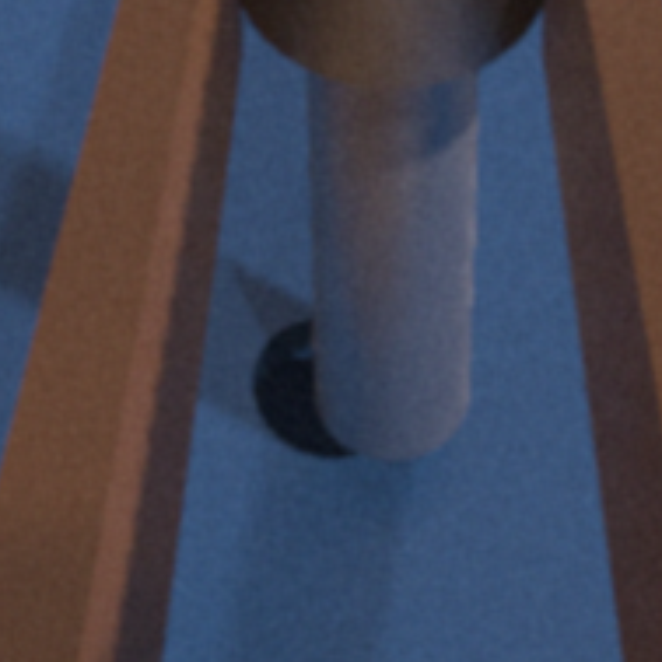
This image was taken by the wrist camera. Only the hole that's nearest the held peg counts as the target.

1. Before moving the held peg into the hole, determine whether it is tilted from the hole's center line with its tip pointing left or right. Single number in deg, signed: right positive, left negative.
+10
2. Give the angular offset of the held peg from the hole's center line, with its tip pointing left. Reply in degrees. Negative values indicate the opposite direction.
-10
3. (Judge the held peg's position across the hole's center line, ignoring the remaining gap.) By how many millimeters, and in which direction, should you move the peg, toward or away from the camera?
1.4 mm away from the camera
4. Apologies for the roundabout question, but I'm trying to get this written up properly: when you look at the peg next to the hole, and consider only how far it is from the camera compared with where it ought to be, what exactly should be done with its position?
Move it farther from the camera
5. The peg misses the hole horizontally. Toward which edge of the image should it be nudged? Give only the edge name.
left
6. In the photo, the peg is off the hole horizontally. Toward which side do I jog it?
The left side
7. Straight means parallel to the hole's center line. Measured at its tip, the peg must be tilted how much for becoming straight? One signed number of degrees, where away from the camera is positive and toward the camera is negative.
+2°
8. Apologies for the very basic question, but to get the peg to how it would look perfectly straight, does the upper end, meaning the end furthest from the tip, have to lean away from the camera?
No
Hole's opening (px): [328, 386]
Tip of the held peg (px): [392, 391]
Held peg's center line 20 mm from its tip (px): [392, 212]
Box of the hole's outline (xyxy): [251, 317, 403, 458]
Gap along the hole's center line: 4.2 mm
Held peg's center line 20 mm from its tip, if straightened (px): [439, 233]
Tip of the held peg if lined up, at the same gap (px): [336, 356]
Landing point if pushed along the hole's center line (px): [383, 421]
